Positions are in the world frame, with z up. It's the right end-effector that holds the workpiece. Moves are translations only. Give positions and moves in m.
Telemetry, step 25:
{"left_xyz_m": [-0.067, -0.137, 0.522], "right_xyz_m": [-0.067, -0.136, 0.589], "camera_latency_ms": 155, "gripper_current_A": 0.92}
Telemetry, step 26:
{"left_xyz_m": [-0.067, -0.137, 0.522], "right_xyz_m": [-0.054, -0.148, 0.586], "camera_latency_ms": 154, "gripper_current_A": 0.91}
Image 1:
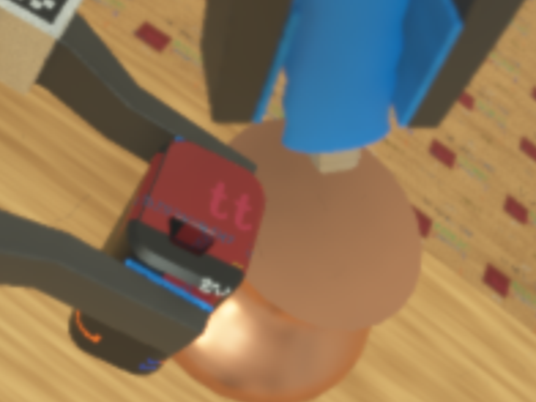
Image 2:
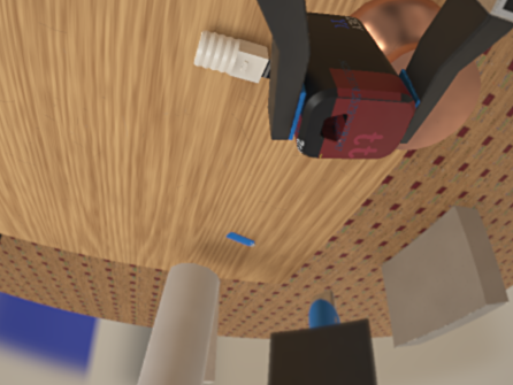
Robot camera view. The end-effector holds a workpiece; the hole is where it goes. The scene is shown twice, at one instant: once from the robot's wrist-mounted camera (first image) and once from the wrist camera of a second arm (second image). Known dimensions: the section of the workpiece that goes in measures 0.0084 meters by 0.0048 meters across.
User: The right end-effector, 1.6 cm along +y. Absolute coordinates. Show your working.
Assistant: Now at [-0.054, -0.148, 0.586]
Move by [0.000, 0.016, 0.000]
x: -0.054 + 0.000 = -0.054
y: -0.148 + 0.016 = -0.132
z: 0.586 + 0.000 = 0.586
Answer: [-0.054, -0.132, 0.586]
